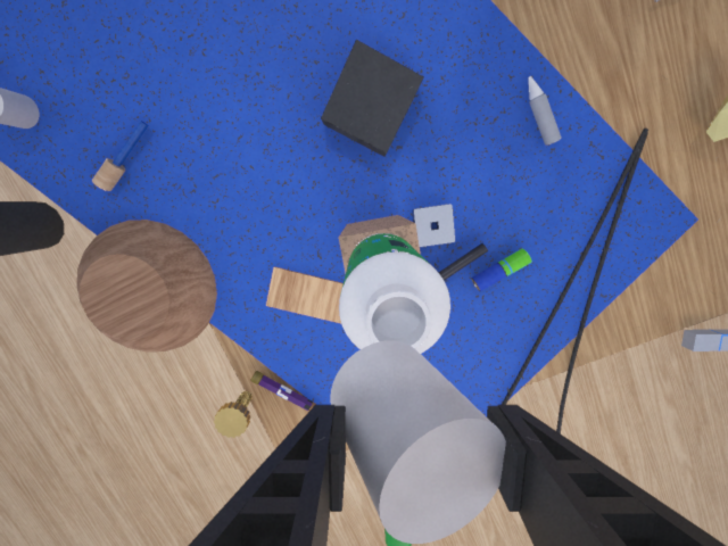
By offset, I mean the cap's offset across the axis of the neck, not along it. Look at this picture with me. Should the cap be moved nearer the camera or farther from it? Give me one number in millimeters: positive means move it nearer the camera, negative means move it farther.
+4.9 mm

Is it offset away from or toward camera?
Away

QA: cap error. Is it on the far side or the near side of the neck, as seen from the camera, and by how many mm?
Far side, 4.9 mm

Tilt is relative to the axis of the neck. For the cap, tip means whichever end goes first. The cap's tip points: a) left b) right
a

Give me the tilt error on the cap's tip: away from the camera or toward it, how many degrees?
Toward the camera, 9°

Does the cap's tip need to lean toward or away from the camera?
It needs to lean away from the camera.

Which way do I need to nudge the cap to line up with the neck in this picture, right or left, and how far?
Right, 8.3 mm

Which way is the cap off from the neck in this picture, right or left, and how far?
Left, 8.3 mm

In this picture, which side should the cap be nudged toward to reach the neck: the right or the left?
It should be nudged toward the right.
